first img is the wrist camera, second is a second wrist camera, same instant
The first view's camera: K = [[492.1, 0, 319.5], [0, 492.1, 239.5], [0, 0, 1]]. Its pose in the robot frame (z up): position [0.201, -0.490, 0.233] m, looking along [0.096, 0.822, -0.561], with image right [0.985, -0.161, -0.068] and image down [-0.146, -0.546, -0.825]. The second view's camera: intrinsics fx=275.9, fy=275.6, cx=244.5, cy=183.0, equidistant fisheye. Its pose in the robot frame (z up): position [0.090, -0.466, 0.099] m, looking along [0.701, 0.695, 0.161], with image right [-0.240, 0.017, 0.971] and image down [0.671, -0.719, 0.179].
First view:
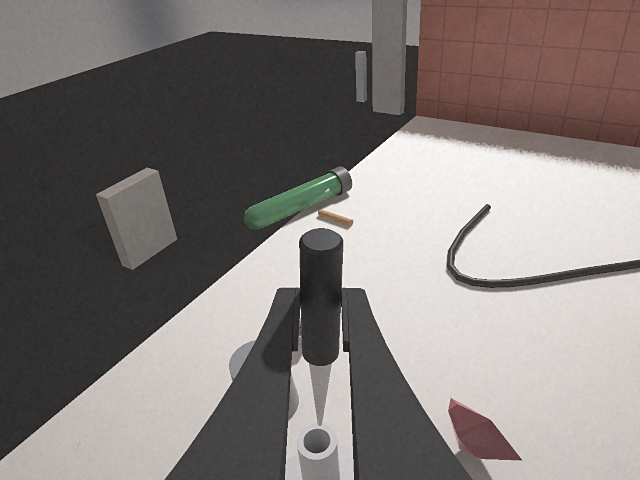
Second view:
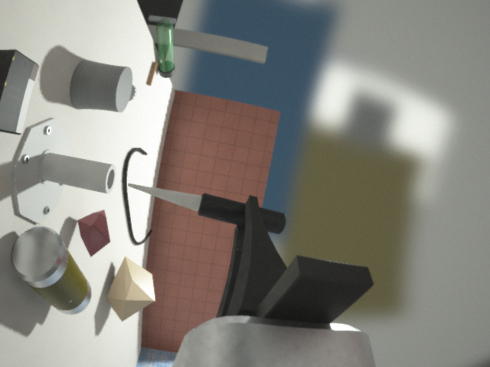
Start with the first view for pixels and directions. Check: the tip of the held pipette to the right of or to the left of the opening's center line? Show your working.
Leading end at (319, 423), opening at (316, 440)
Gap along the axis ≈ 10.5 mm
Pushed straight in, it lands at (321, 439)
Its miss has a component of 4.9 px to the right
Scale that way ≈ 2.38 px/mm
Offset = 4.9 / 2.38 = 2.1 mm
So: Right

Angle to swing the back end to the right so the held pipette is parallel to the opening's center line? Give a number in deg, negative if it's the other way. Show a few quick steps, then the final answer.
Leading end at (319, 423)
50 mm back along its center line: (320, 339)
If it were straight, that would be at (310, 336)
The difference has a component of 9.8 px to the right
At about 2.85 px/mm, that's 9.8 / 2.85 = 3.4 mm
Its back end leans asin(3.4 / 50) = 4° that way, so its leading end points to the left
So: -4

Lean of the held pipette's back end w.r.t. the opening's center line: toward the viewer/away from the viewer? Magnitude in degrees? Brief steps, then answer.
Leading end at (319, 423)
50 mm back along its center line: (320, 339)
If it were straight, that would be at (310, 336)
The difference has a component of 4.1 px toward the viewer
At about 2.07 px/mm, that's 4.1 / 2.07 = 2.0 mm
Its back end leans asin(2.0 / 50) = 2° that way, so its leading end points away from the viewer
So: 2° toward
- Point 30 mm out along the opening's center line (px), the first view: (311, 394)
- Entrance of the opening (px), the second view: (110, 179)
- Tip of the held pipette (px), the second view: (128, 184)
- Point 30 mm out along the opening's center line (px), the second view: (160, 188)
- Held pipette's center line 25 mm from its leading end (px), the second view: (169, 195)
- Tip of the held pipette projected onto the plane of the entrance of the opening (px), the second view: (111, 181)
